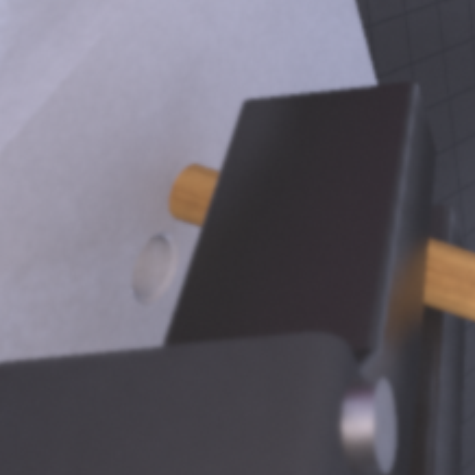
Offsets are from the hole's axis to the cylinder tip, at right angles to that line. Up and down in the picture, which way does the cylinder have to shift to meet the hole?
Down

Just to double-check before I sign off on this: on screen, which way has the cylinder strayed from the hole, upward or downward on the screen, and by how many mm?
Upward, 7.0 mm

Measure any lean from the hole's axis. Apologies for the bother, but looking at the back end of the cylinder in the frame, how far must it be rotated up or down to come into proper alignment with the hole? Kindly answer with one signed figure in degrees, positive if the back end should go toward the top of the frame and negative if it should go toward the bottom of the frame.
+3°

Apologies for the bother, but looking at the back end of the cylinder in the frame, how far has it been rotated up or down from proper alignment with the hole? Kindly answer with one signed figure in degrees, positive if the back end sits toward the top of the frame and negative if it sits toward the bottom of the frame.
-3°
